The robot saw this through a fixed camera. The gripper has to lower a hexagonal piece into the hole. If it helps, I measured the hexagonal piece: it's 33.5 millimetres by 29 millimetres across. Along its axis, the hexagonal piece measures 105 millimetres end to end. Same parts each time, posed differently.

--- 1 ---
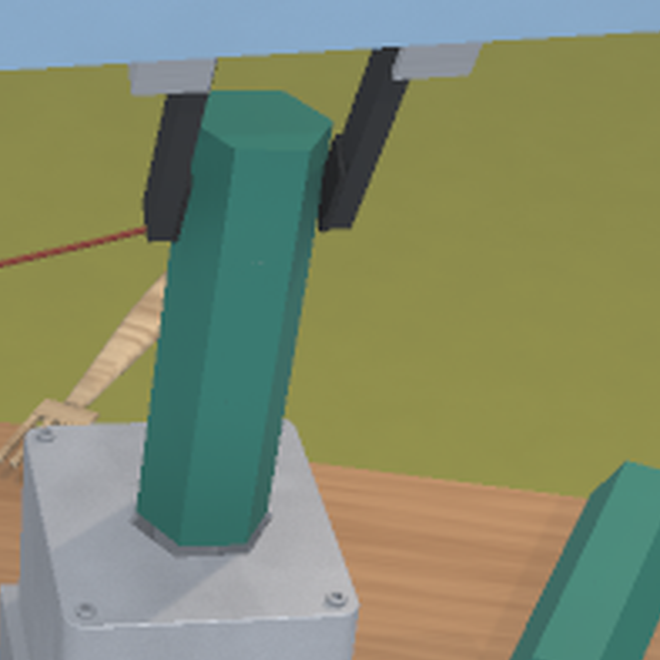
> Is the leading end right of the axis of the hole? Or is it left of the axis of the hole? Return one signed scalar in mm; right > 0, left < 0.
0.0
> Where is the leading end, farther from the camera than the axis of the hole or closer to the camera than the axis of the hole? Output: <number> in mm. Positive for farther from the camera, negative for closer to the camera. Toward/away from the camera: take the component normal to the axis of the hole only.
0.2
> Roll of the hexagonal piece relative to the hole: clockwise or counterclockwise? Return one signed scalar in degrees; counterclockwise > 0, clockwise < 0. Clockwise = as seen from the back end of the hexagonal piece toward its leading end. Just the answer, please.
0
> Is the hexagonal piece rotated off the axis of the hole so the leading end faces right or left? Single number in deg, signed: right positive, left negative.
-3
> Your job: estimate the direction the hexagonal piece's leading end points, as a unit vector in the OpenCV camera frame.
[-0.08, 0.76, 0.64]

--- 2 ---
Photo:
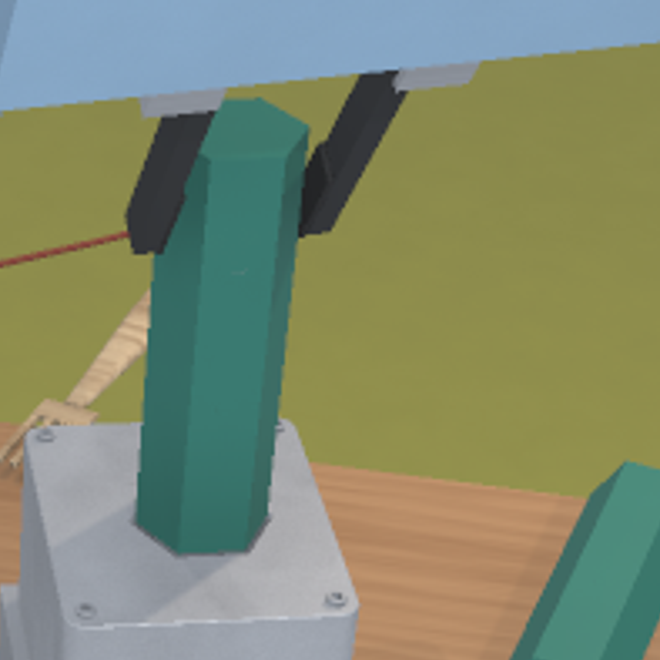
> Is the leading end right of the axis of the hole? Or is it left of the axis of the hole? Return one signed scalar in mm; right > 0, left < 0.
0.0
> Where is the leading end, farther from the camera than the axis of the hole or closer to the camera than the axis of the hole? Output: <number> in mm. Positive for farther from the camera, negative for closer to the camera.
-0.1
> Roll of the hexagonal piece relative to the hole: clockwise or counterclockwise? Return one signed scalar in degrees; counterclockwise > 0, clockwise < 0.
0
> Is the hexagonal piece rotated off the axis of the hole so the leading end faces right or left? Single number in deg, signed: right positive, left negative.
0
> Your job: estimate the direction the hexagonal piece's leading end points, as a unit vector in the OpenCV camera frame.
[-0.03, 0.76, 0.65]

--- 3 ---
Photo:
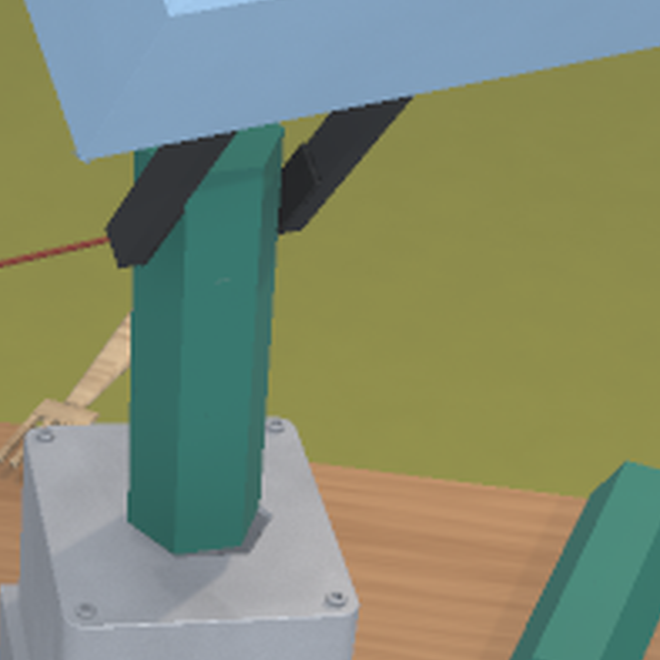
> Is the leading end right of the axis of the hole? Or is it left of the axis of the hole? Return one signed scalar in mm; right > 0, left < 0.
-1.9
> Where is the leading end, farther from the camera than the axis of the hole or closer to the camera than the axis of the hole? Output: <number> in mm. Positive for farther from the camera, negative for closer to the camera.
-5.7
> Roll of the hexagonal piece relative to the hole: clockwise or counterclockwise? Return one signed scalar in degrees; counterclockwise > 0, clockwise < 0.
4
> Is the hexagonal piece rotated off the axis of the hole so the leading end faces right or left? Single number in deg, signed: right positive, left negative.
2
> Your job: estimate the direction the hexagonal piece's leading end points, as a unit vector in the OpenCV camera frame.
[0.02, 0.71, 0.71]

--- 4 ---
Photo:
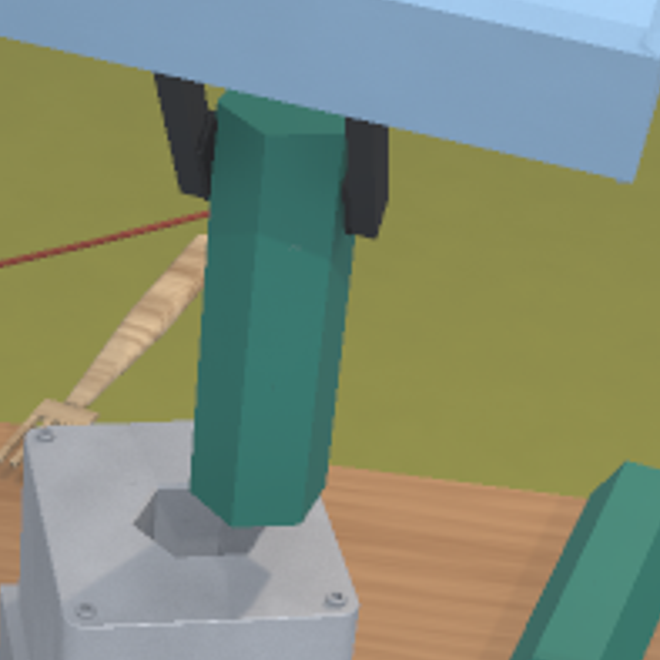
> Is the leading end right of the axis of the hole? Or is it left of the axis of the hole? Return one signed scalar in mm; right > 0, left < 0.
13.1
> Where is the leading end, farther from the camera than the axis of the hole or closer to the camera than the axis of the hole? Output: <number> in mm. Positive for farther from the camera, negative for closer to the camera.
-7.5
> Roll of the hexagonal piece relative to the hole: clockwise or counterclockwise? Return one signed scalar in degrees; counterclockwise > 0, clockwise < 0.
-2
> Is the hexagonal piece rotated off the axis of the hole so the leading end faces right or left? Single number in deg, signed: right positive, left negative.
1
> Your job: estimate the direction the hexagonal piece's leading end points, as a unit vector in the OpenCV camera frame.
[-0.01, 0.72, 0.70]

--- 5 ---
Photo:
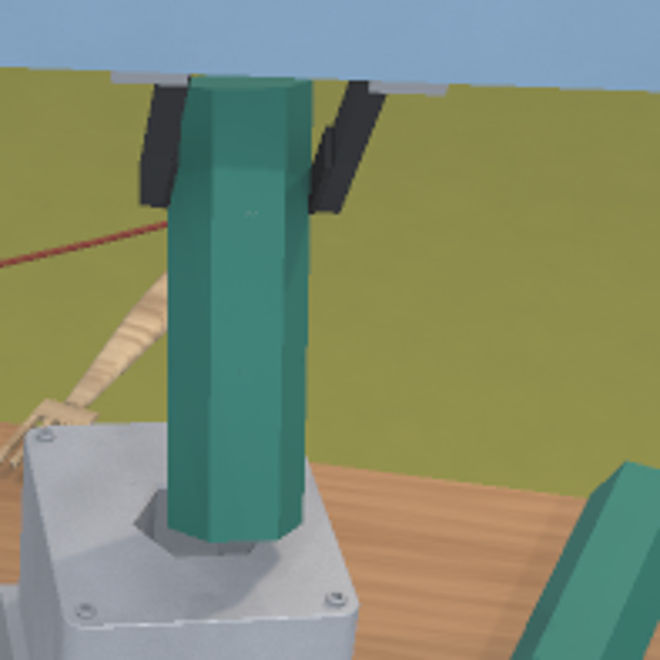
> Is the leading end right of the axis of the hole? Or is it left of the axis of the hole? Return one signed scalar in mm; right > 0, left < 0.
8.5
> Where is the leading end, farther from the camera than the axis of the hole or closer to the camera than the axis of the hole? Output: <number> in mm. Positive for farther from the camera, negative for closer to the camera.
-10.3
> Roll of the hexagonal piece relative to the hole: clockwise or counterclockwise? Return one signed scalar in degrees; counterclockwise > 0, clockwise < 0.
-3
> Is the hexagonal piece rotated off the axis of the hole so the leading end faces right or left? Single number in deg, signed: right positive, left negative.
5
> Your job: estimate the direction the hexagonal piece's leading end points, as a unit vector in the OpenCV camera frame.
[0.02, 0.93, 0.36]

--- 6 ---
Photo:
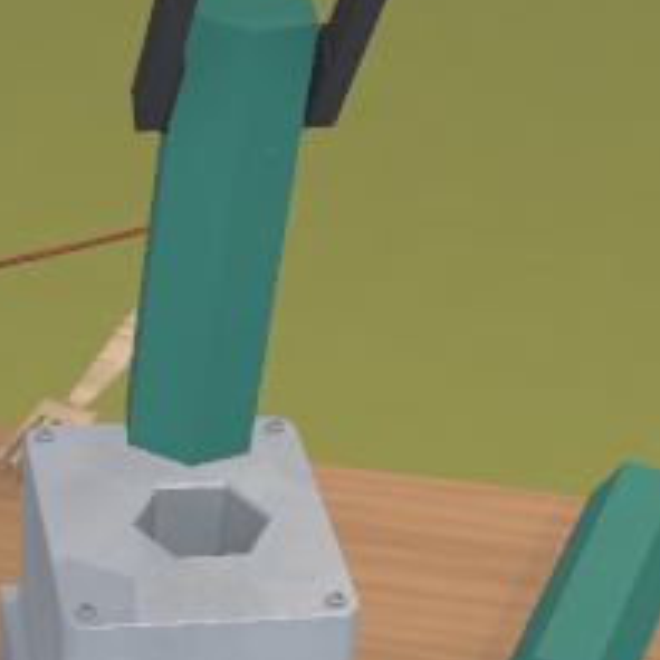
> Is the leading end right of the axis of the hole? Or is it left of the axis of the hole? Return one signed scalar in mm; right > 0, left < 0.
-5.4
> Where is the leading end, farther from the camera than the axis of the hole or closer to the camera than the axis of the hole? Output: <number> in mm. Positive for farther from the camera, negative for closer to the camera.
-7.4
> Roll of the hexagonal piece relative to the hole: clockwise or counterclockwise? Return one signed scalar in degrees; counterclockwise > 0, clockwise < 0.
24
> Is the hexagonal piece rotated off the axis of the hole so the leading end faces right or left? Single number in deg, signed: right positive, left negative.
-3
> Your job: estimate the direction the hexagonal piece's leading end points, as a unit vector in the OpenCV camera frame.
[-0.09, 0.80, 0.60]

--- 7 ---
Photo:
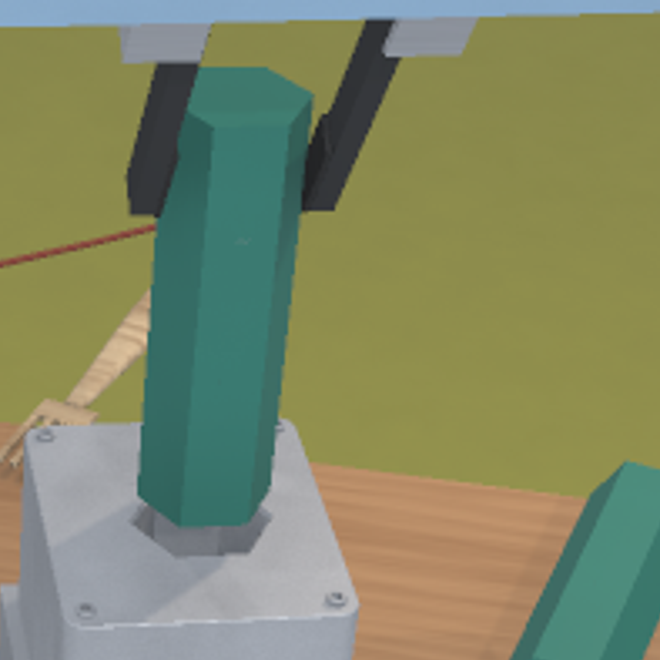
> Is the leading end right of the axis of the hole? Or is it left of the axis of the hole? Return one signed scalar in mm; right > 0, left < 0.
0.0
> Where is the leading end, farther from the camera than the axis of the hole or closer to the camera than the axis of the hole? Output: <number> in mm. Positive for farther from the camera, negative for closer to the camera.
0.0
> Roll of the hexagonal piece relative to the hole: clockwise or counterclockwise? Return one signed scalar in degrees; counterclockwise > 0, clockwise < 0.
0
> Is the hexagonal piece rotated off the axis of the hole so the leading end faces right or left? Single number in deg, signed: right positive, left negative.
0
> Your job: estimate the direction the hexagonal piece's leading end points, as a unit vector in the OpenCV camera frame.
[-0.03, 0.76, 0.65]

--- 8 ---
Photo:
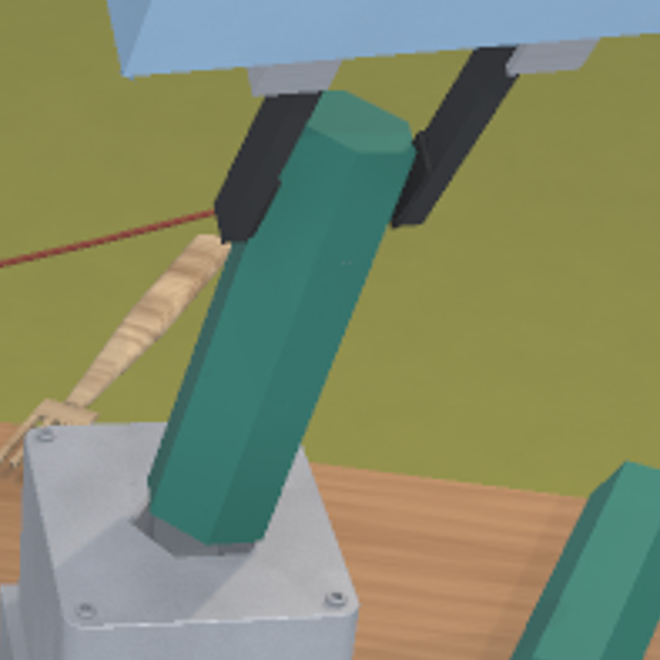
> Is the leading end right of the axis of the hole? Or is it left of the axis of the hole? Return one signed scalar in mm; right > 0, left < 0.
0.6
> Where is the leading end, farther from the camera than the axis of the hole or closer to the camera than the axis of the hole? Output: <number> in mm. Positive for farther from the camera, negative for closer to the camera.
-2.9
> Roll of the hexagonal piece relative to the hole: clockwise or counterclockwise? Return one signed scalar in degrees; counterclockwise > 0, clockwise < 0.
22
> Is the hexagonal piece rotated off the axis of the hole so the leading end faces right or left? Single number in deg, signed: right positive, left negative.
-14
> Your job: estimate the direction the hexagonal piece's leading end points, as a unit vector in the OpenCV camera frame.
[-0.27, 0.76, 0.59]
